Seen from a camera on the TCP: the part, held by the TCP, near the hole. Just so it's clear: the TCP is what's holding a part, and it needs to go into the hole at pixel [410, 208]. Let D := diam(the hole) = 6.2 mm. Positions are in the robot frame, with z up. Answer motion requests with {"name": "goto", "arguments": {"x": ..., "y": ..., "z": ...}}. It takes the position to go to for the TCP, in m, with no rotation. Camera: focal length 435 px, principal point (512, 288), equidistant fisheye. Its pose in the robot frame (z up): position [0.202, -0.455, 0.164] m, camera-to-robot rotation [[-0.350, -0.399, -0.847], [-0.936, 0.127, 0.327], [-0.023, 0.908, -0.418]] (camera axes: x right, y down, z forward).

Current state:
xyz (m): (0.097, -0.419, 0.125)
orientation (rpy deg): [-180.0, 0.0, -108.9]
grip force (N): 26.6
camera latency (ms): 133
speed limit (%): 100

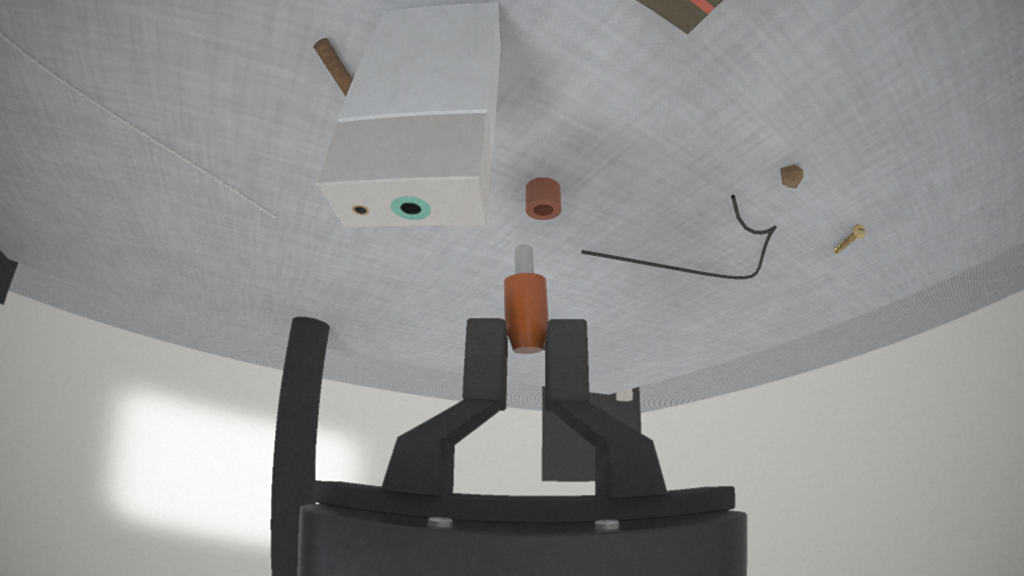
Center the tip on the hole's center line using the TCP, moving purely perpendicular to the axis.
{"name": "goto", "arguments": {"x": 0.119, "y": -0.393, "z": 0.125}}
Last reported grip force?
26.6 N
